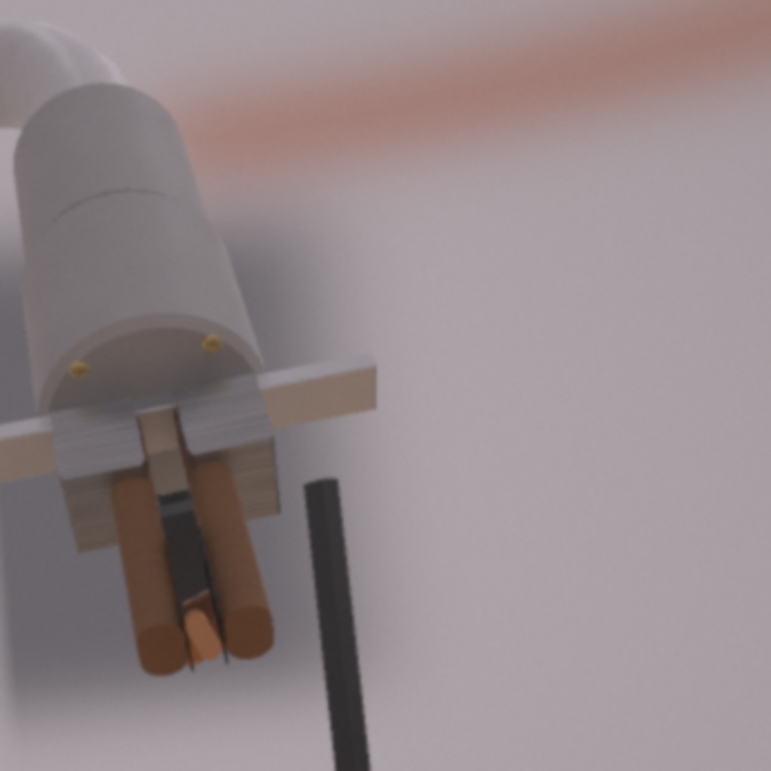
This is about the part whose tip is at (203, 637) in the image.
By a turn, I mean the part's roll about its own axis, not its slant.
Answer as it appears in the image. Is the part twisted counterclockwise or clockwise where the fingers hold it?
counterclockwise
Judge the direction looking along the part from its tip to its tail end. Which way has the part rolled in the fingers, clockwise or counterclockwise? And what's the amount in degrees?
counterclockwise, 18°
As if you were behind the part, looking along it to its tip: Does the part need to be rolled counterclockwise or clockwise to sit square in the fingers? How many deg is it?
counterclockwise, 18°
